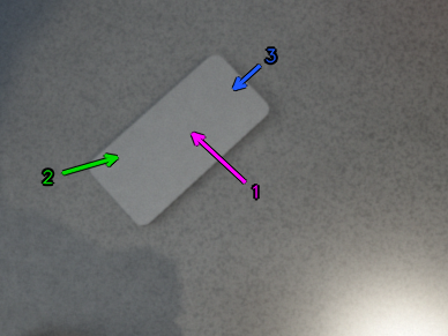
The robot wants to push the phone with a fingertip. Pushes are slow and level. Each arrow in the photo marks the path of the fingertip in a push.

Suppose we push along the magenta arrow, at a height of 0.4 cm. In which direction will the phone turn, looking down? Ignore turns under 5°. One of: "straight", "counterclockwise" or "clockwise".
counterclockwise
